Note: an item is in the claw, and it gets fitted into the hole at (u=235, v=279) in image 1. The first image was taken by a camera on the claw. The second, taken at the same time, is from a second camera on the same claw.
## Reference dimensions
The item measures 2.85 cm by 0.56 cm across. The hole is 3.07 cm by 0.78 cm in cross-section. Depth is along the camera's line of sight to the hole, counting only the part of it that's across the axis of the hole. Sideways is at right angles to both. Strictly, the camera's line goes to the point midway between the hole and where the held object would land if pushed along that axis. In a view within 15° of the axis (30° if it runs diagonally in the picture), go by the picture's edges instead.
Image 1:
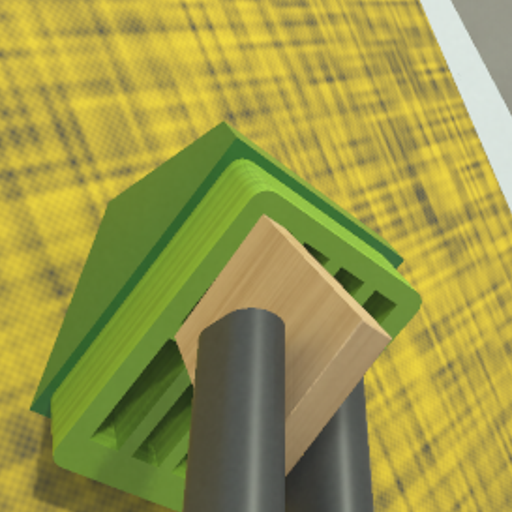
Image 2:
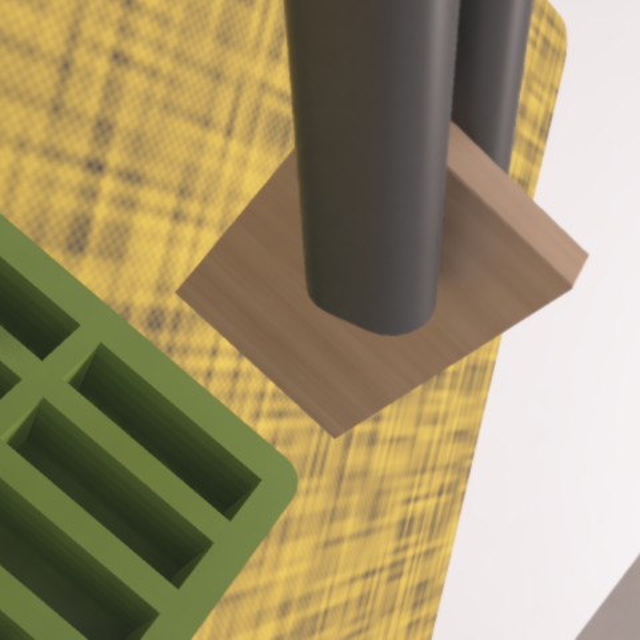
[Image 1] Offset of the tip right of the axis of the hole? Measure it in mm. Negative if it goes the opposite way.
-1.3
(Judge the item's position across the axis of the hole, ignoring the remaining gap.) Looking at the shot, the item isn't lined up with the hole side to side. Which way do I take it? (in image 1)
Right
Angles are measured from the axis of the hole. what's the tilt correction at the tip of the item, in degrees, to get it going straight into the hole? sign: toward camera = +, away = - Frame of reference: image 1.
+5°
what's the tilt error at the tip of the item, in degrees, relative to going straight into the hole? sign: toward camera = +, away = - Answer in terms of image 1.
-5°
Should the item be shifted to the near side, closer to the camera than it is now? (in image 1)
No
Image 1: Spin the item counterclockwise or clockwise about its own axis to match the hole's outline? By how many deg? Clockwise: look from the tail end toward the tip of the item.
0°
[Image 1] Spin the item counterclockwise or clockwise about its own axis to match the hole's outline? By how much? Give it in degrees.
0°
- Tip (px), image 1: (229, 282)
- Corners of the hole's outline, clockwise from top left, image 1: (265, 215), (292, 233), (206, 340), (178, 325)
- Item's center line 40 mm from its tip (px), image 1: (296, 389)
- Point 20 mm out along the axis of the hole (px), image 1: (260, 327)
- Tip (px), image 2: (266, 353)
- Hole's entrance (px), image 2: (164, 430)
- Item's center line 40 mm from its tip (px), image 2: (436, 203)
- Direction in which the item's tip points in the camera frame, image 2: [-0.50, 0.45, 0.74]
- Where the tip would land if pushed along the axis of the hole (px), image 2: (227, 399)
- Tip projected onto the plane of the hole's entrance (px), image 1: (210, 243)
